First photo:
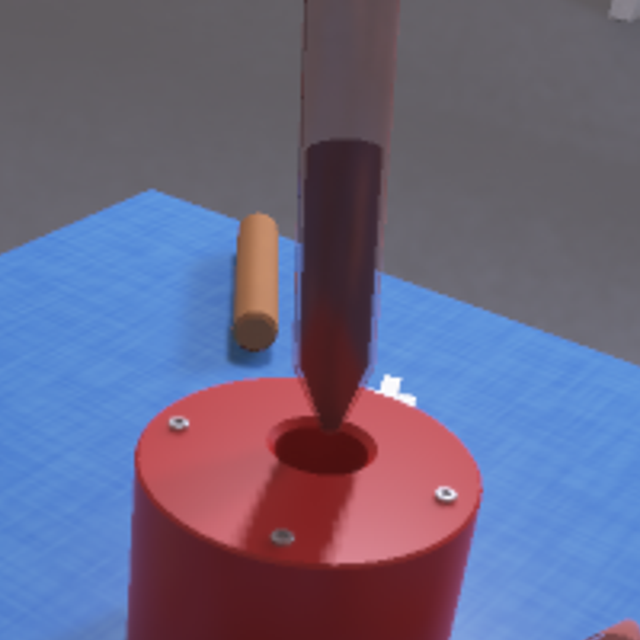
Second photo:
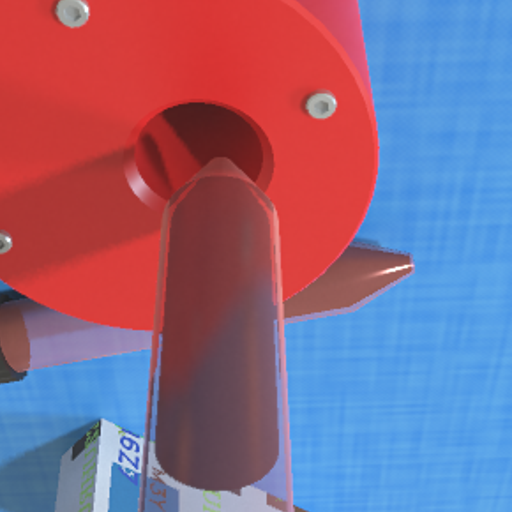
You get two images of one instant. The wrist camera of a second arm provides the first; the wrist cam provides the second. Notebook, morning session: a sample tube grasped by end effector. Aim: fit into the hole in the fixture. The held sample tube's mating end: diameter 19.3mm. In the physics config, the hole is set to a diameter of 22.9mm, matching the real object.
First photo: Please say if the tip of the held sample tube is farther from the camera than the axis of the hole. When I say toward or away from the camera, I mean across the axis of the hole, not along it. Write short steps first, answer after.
The first photo: tip at (330, 429), hole at (322, 444)
The second photo: tip at (221, 168), hole at (198, 164)
Let g be the gap along the axis, d the offset away from the first photo's camera, and s the offset to the right in the first photo
s ≈ 1.5 mm
In the first photo it looks 3.8 mm out along the axis: 0.85 g + 0.52 d = 3.8
In the second photo it looks 3.9 mm across the axis (right is positive): 0.82 d + 0.57 s = 3.9
Solving: g = 2.2 mm, d = 3.7 mm
So: yes
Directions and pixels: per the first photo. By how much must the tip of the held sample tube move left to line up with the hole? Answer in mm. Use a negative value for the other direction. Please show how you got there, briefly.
Tip at (330, 429), hole at (322, 444)
Gap along the axis ≈ 2.1 mm
Pushed straight in, it lands at (329, 437)
Its miss has a component of 6.2 px right
Scale that way ≈ 4.17 px/mm
Offset = 6.2 / 4.17 = 1.5 mm
So: 1.5
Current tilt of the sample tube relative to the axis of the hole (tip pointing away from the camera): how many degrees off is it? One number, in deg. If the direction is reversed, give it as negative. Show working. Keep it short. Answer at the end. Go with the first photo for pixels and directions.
Tip at (330, 429)
50 mm back along its center line: (340, 230)
If it were straight, that would be at (358, 235)
The difference has a component of 3.9 px farther from the camera
At about 1.85 px/mm, that's 3.9 / 1.85 = 2.1 mm
Its rear end leans asin(2.1 / 50) = 2° that way, so its tip points closer to the camera
So: -2
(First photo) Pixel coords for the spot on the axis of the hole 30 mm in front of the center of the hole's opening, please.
(337, 332)
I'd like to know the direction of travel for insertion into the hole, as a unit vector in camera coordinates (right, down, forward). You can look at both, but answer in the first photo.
[-0.03, 0.79, 0.61]
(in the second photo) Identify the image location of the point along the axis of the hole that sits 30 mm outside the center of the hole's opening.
(196, 280)
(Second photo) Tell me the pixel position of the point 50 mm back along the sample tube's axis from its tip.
(218, 359)
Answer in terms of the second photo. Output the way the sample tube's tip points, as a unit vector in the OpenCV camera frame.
[-0.02, -0.71, 0.70]
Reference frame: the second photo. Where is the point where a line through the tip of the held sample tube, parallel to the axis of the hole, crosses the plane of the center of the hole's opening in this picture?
(221, 161)
